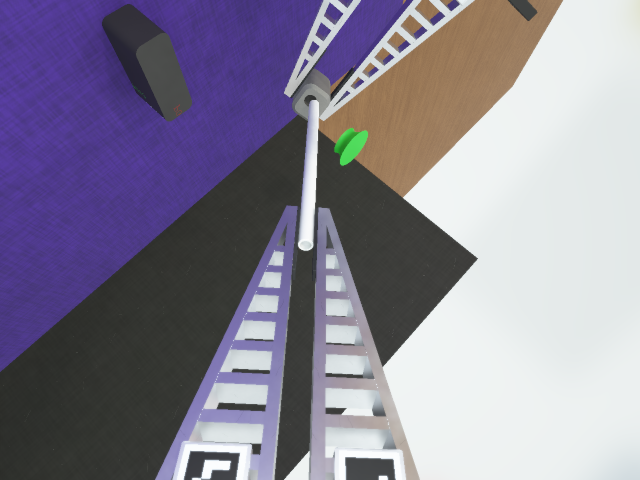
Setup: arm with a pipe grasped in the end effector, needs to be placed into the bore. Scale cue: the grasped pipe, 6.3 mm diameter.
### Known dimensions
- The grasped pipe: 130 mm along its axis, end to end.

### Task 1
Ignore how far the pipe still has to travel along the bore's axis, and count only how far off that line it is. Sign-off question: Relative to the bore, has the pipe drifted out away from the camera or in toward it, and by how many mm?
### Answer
Out away from the camera, 1 mm
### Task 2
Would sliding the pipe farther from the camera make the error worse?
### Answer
Yes
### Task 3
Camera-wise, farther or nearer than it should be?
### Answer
Farther
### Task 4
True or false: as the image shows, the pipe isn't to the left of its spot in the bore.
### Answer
True
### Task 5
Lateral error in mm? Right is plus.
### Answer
2 mm
